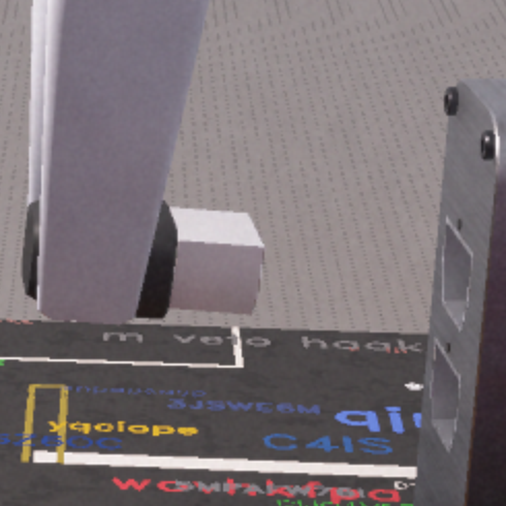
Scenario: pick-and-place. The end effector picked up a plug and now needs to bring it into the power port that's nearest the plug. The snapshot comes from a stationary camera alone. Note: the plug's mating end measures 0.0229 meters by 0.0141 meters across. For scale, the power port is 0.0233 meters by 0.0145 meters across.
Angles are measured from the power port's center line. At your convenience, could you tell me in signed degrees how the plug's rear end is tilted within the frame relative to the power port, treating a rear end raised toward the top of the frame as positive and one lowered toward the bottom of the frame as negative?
+4.0°
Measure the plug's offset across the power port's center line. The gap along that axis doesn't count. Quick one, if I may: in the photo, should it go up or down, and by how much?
Down, 2 mm
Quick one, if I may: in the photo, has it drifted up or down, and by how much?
Up, 2 mm
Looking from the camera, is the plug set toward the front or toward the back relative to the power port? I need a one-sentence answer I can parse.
It is set toward the front.
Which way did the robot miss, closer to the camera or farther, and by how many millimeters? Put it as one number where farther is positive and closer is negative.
-4 mm
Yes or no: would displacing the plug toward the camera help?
No
